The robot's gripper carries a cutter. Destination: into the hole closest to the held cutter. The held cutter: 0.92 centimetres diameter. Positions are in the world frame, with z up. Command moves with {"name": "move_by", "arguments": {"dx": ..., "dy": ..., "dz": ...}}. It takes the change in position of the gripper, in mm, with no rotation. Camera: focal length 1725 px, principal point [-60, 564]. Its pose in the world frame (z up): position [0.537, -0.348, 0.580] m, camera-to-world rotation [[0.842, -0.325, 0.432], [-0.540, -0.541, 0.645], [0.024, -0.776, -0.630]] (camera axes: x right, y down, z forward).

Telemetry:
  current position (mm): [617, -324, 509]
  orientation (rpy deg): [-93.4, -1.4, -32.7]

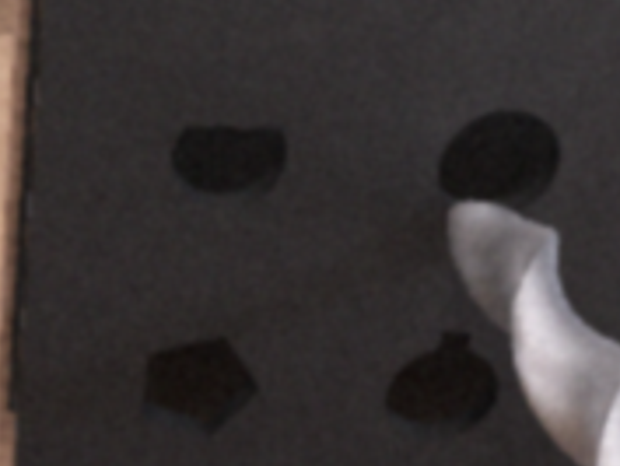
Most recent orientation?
[-93.4, -1.4, -32.7]

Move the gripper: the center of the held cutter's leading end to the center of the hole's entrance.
{"name": "move_by", "arguments": {"dx": 1, "dy": 2, "dz": 5}}
